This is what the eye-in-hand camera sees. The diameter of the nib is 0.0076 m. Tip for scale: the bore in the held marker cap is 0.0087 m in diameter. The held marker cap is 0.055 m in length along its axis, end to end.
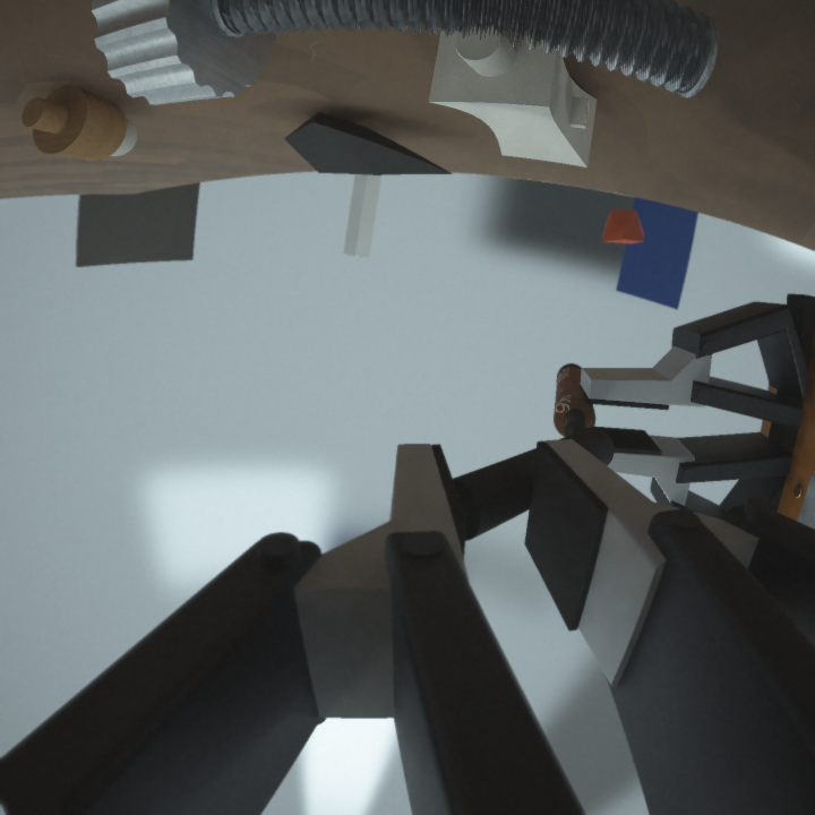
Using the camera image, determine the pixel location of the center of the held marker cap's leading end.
(595, 448)

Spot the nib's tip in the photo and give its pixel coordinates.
(575, 439)

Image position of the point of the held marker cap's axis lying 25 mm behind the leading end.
(547, 471)

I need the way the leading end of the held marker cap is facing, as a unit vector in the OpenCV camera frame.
[0.78, -0.15, 0.61]

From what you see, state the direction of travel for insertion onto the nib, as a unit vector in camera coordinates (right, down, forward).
[0.35, -0.26, 0.90]

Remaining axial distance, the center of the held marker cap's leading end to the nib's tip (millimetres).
6.8 mm

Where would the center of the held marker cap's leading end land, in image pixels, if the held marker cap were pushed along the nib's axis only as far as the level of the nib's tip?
(594, 440)

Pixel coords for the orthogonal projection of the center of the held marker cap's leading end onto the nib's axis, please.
(576, 446)

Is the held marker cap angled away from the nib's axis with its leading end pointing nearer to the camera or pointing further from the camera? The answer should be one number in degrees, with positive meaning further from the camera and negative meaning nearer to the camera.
9

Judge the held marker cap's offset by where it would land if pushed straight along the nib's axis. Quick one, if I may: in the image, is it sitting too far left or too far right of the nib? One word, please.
right

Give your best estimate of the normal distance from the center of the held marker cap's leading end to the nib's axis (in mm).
5.5 mm
